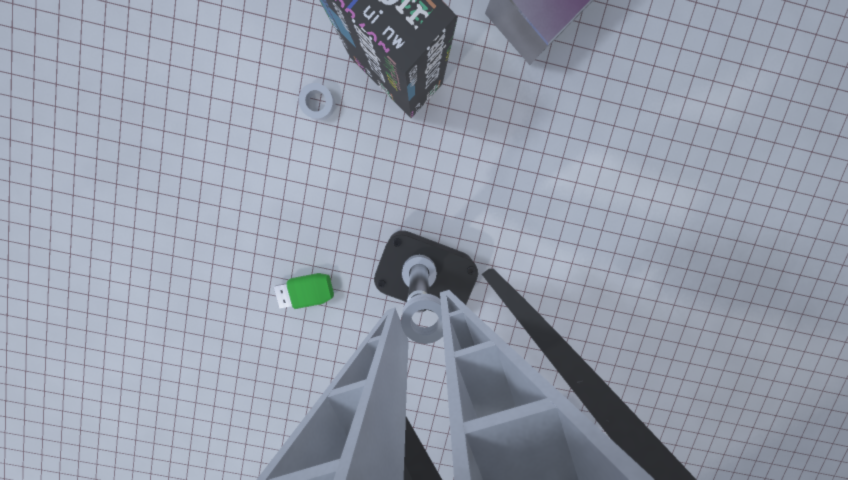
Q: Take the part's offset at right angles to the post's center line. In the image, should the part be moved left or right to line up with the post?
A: Left

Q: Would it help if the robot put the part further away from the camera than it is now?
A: No
